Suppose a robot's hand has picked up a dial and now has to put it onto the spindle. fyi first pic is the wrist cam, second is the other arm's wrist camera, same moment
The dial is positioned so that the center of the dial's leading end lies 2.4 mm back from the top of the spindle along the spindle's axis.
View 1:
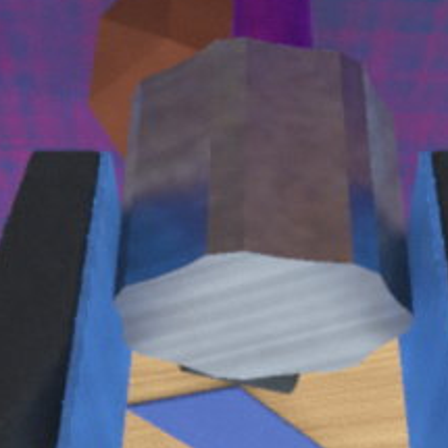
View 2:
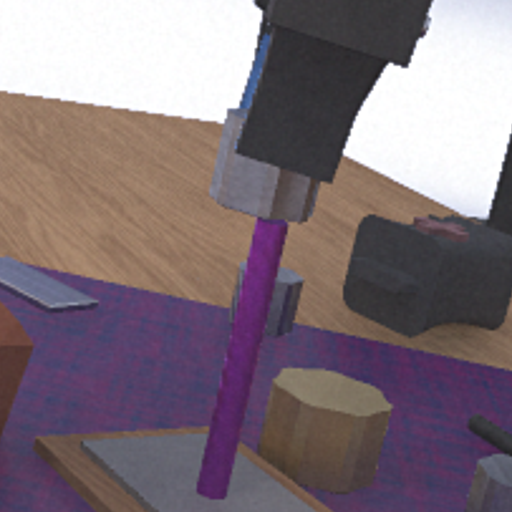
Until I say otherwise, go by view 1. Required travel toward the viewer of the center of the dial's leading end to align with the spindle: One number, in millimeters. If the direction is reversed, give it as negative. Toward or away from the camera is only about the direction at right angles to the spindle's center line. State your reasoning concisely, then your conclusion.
View 1: leading end at x=260, y=119, spindle at x=272, y=77
View 2: leading end at x=260, y=207, spindle at x=272, y=221
Let g be the gap along the axis, d the offset away from view 1's camera, and s the offset to the right in view 1
s ≈ -1.1 mm
In view 1 it looks 3.9 mm out along the axis: 0.79 g + 0.62 d = 3.9
In view 2 it looks -3.4 mm across the axis (right is positive): -0.99 d + 0.11 s = -3.4
Solving: g = 2.3 mm, d = 3.3 mm
Answer: 3.3
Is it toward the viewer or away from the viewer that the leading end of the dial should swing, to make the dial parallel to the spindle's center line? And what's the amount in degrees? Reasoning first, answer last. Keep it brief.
Leading end at x=260, y=119
20 mm back along its center line: x=261, y=321
If it were straight, that would be at x=261, y=322
The difference has a component of 0.1 px toward the viewer
At about 5.23 px/mm, that's 0.1 / 5.23 = 0.0 mm
Its back end leans asin(0.0 / 20) = 0° that way
Answer: 0°
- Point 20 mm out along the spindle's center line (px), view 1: x=275, y=276
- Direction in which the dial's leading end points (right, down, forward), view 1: [-0.01, -0.79, 0.61]
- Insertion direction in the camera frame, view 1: [0.00, -0.79, 0.61]
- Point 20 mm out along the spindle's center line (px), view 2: x=292, y=135
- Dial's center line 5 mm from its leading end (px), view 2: x=265, y=185
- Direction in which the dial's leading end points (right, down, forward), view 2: [-0.19, 0.95, 0.23]
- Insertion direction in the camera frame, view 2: [-0.19, 0.95, 0.23]
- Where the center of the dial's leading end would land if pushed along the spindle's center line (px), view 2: x=258, y=217
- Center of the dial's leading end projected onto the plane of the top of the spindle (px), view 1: x=260, y=98
